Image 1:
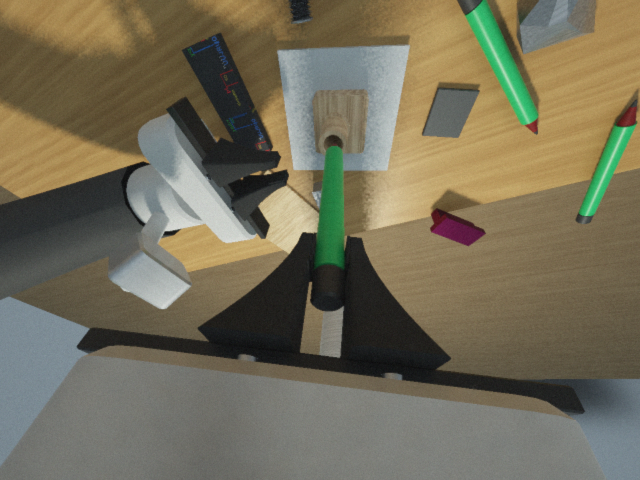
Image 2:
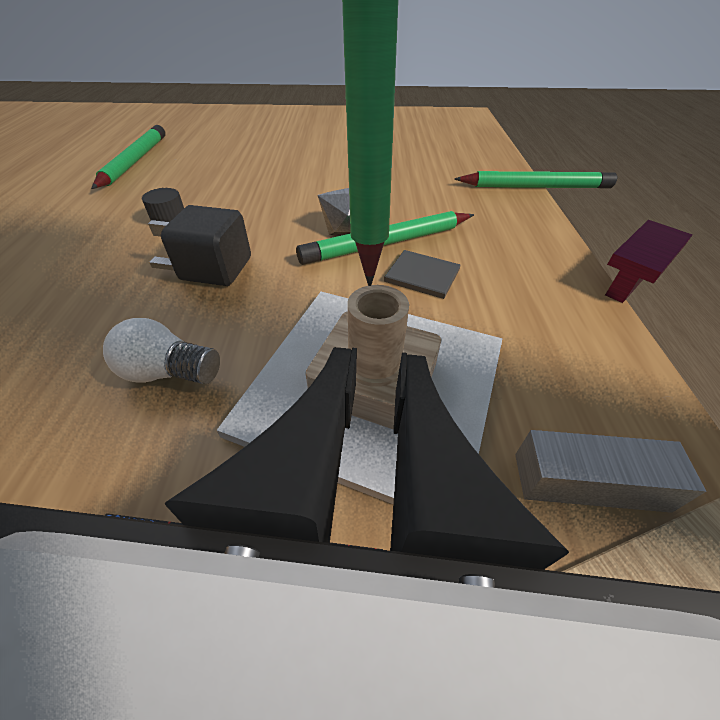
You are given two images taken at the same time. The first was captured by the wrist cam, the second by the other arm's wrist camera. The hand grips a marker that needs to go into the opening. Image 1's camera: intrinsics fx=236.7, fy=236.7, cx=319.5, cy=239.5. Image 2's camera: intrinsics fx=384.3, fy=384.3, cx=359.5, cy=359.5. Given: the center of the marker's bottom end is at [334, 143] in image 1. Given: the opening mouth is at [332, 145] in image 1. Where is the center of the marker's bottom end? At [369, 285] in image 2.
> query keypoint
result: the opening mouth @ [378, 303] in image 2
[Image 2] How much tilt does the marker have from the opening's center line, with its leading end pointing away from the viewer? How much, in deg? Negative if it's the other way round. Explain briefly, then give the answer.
If it were straight, the marker would be seen about 53° from end-on
It's seen about 56° from end-on
Its tail end leans 56 - 53 = 3° away from the viewer, so its leading end points toward the viewer
Final answer: -3
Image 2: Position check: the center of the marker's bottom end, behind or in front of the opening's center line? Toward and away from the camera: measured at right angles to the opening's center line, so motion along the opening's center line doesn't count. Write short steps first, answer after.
Image 2: leading end at [369, 285], opening at [378, 303]
Image 1: leading end at [334, 143], opening at [332, 145]
Let g be the gap along the axis, d the offset away from image 2's camera, and s the offset to the right in image 2
s ≈ -3.4 mm
In image 2 it looks 6.4 mm out along the axis: 0.77 g + 0.63 d + 0.01 s = 6.4
In image 1 it looks 1.3 mm across the axis (right is positive): 0.9 d + 0.43 s = 1.3
Solving: g = 5.8 mm, d = 3.1 mm
Final answer: behind
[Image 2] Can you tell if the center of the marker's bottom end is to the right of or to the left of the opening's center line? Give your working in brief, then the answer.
Leading end at [369, 285], opening at [378, 303]
Gap along the axis ≈ 5.9 mm
Pushed straight in, it lands at [369, 298]
Its miss has a component of 9.2 px to the left
Scale that way ≈ 2.71 px/mm
Offset = 9.2 / 2.71 = 3.4 mm
Final answer: left
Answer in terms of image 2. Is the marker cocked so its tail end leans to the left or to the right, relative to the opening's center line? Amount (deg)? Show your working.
Leading end at [369, 285]
50 mm back along its center line: [370, 128]
If it were straight, that would be at [375, 130]
The difference has a component of 5.2 px to the left
At about 3.76 px/mm, that's 5.2 / 3.76 = 1.4 mm
Its tail end leans asin(1.4 / 50) = 2° that way, so its leading end points to the right
Final answer: left, 2°
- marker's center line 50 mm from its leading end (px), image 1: [333, 177]
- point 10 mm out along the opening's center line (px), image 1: [332, 151]
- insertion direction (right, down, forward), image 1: [0.09, -0.73, 0.68]
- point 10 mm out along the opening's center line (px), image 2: [379, 281]
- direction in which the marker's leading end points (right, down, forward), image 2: [0.02, 0.70, 0.71]
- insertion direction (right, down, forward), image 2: [-0.01, 0.67, 0.74]
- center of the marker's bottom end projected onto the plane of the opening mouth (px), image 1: [335, 139]
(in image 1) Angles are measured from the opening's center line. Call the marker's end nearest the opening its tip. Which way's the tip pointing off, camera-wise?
Away from the camera.
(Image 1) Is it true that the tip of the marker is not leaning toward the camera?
Yes
